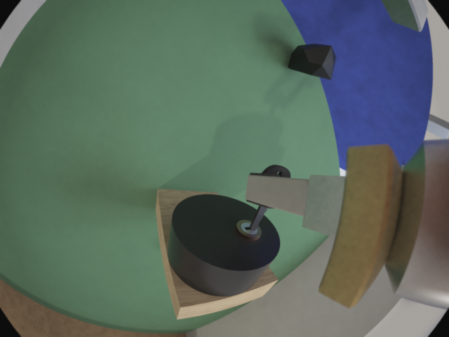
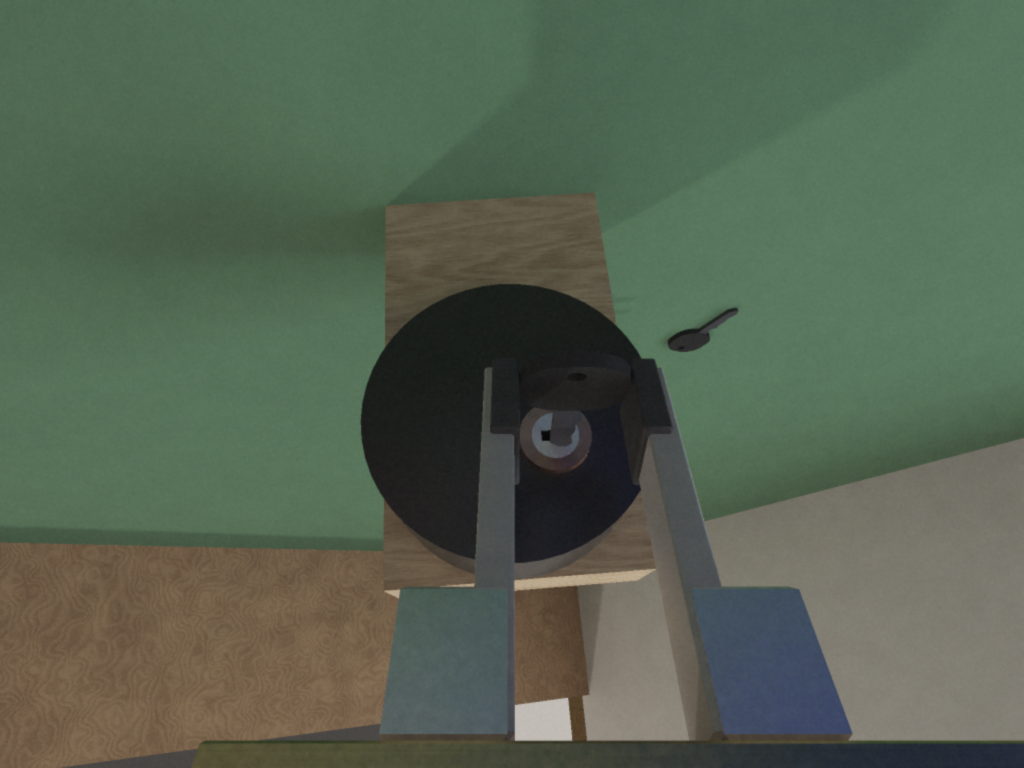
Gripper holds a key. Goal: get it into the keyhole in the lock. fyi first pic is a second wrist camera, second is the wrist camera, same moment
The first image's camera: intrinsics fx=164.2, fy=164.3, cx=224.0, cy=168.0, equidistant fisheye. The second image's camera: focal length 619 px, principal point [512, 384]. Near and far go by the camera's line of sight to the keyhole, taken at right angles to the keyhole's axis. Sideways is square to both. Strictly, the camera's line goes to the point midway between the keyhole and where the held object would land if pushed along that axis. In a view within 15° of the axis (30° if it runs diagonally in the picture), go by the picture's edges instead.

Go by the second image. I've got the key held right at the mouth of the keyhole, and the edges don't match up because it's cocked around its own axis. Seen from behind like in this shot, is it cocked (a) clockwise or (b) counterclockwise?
a
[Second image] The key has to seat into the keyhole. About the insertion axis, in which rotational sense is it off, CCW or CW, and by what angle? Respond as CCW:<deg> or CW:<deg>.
CW:4
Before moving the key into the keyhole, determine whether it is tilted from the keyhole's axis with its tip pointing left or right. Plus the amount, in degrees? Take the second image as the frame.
1 degree right
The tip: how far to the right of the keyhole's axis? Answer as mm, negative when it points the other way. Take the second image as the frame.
2.3
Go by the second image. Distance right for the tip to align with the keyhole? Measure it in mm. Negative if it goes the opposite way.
-2.3
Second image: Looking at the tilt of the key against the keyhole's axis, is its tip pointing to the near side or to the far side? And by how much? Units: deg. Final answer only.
0 degrees
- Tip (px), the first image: [252, 229]
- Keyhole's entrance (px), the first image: [249, 228]
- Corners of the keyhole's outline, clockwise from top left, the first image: [244, 227], [252, 226], [254, 229], [246, 230]
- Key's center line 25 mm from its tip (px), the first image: [265, 202]
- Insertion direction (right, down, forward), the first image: [-0.28, 0.90, 0.32]
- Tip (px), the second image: [562, 442]
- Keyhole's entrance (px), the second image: [555, 435]
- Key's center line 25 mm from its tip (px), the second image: [569, 408]
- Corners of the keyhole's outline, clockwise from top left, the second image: [540, 430], [568, 428], [570, 439], [541, 441]
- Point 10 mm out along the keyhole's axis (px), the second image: [557, 422]
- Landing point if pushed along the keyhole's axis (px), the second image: [562, 442]
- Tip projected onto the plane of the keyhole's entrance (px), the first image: [252, 230]
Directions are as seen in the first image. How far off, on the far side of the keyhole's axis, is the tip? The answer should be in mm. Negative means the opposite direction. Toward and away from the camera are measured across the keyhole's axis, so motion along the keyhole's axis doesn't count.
-0.3
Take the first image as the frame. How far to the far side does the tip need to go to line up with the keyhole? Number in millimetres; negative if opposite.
0.3
